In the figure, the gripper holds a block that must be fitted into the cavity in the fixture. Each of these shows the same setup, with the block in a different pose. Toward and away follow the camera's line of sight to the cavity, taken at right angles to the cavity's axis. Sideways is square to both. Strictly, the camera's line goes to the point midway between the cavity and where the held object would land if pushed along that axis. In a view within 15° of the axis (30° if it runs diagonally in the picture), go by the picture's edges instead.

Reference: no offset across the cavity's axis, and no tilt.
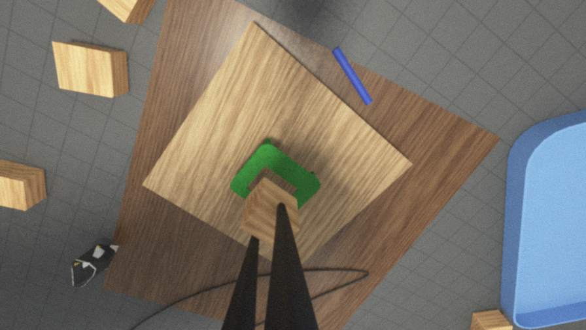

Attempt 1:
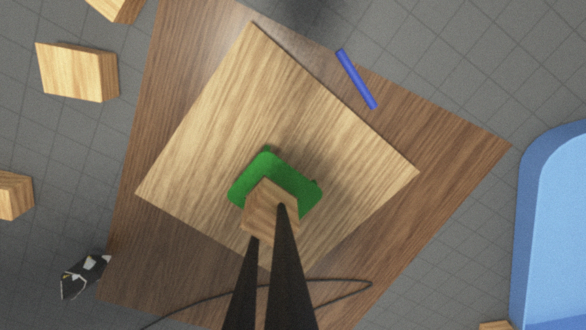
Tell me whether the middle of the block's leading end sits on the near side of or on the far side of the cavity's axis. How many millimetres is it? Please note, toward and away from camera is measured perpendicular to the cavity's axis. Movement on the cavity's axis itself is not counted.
near side, 0.8 mm
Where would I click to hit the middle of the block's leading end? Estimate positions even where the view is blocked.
x=271, y=197
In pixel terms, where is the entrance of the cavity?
x=271, y=198
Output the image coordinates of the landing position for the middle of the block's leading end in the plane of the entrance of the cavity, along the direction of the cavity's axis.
x=271, y=197
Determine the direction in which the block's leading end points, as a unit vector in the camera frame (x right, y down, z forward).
[-0.01, -0.42, 0.91]

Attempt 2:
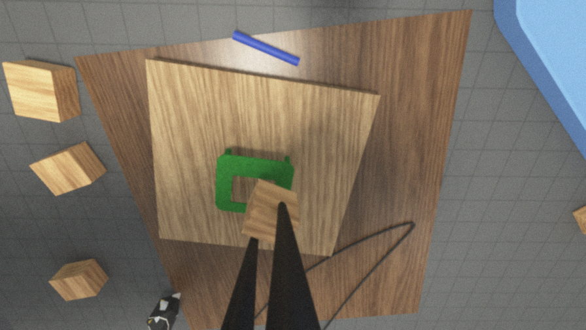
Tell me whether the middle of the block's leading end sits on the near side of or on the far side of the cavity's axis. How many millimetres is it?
near side, 4.2 mm
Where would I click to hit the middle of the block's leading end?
x=272, y=197
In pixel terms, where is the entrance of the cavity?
x=252, y=191
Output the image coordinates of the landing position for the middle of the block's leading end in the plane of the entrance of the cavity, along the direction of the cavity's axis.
x=272, y=189
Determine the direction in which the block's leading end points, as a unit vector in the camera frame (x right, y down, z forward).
[-0.01, -0.42, 0.91]

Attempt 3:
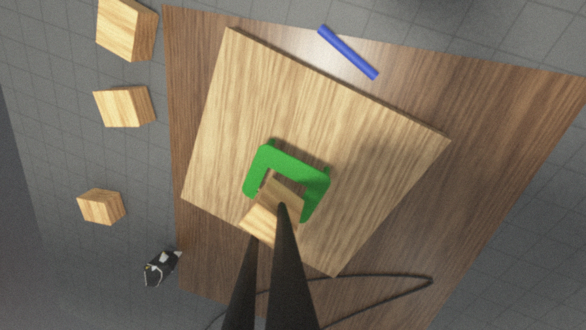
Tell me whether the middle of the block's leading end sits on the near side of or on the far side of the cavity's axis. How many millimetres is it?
far side, 2.5 mm
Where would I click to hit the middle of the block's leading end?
x=279, y=197
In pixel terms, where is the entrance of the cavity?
x=281, y=189
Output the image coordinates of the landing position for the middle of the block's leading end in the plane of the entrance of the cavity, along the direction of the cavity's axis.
x=282, y=192
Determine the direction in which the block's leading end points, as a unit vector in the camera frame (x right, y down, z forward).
[0.20, -0.41, 0.89]

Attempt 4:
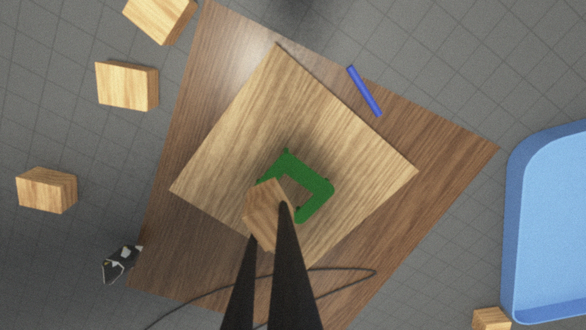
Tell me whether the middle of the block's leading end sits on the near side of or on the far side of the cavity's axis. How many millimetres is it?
near side, 12.8 mm
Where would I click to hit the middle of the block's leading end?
x=271, y=198
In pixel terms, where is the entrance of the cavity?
x=290, y=194
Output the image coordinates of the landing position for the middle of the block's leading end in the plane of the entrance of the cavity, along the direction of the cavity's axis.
x=272, y=181
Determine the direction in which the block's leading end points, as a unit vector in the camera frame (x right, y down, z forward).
[-0.01, -0.42, 0.91]

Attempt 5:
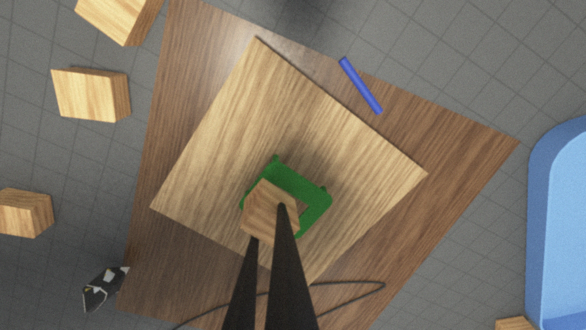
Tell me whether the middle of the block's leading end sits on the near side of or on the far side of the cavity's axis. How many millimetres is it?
near side, 7.7 mm
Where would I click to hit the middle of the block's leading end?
x=270, y=198
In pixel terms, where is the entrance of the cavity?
x=282, y=206
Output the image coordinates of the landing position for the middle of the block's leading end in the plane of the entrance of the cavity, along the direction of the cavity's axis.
x=270, y=197
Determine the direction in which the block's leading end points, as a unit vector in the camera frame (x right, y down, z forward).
[-0.06, -0.40, 0.92]

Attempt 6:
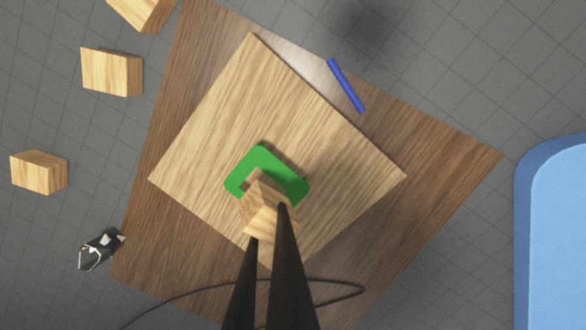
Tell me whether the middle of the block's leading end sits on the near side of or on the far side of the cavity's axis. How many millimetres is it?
near side, 3.2 mm
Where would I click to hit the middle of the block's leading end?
x=263, y=199
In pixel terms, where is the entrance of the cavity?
x=263, y=189
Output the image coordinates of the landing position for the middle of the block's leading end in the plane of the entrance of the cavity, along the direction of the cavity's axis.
x=267, y=187
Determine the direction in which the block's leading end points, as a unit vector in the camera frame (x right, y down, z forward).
[-0.24, -0.38, 0.89]

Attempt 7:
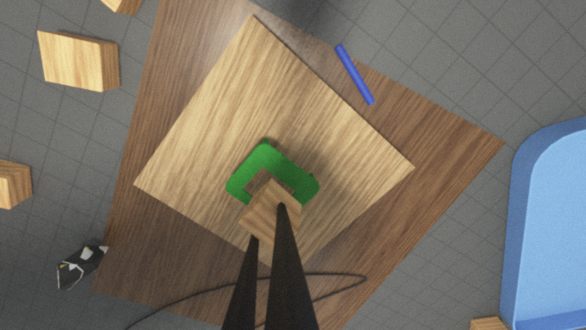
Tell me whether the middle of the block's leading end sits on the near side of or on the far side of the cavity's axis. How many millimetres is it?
far side, 4.7 mm
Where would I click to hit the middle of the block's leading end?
x=277, y=200
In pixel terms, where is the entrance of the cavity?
x=269, y=190
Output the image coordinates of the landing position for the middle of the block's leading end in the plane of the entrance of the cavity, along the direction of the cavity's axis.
x=277, y=196
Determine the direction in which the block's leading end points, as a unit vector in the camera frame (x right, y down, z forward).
[0.14, -0.34, 0.93]
